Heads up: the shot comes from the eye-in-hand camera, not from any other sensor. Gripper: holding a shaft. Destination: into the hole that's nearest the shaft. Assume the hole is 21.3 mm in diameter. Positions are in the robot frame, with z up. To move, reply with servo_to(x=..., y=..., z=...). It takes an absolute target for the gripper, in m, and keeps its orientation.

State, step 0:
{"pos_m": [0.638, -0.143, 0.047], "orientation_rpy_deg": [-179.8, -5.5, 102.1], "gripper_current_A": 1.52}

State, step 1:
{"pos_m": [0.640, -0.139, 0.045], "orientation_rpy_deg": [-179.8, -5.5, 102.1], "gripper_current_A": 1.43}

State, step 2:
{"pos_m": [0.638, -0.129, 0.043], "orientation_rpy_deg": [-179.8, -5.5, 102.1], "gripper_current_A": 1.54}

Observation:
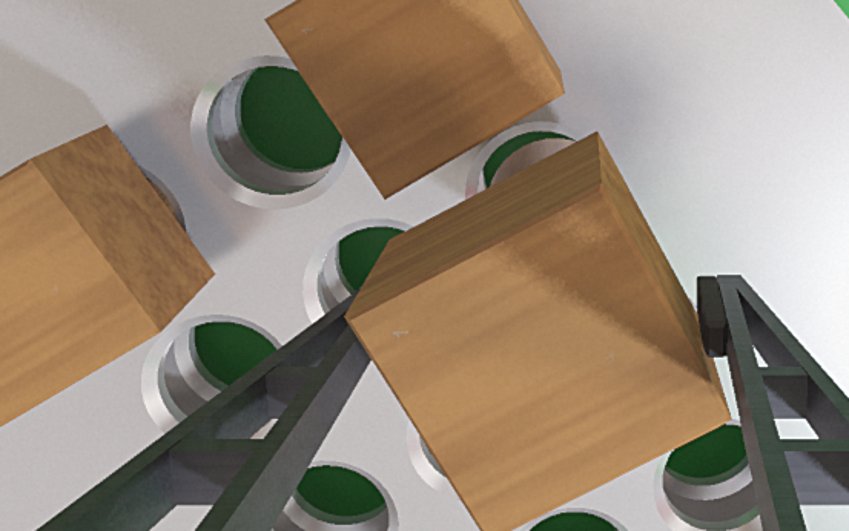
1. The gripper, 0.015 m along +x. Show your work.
Now at [0.638, -0.129, 0.043]
Move by [0.015, 0.000, 0.000]
x: 0.638 + 0.015 = 0.653
y: -0.129 + 0.000 = -0.129
z: 0.043 + 0.000 = 0.043
Answer: servo_to(x=0.653, y=-0.129, z=0.043)
